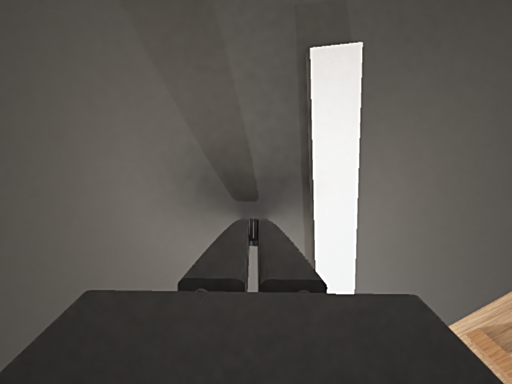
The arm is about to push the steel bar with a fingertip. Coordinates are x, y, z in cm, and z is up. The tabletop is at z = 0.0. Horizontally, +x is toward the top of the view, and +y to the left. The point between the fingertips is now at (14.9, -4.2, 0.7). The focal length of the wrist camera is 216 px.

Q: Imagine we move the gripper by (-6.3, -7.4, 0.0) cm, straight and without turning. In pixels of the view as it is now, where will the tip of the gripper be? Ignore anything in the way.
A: (341, 289)

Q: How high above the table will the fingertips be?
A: 0.7 cm

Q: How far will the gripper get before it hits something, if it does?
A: About 4.9 cm

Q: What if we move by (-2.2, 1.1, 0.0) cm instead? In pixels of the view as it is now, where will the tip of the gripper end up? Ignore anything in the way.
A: (240, 247)

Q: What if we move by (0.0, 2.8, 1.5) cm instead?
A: (213, 229)

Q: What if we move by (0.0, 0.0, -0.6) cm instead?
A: (253, 217)
